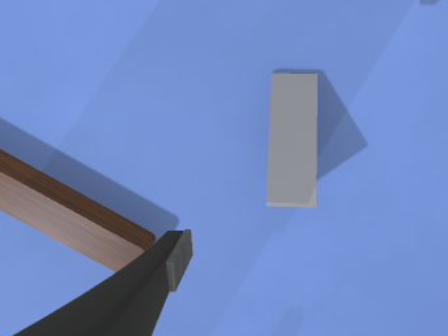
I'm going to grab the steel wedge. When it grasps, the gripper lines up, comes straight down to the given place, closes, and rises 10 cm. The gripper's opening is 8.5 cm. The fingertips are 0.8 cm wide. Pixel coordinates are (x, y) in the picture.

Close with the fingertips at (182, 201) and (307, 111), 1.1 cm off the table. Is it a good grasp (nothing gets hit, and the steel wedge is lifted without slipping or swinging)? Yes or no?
No
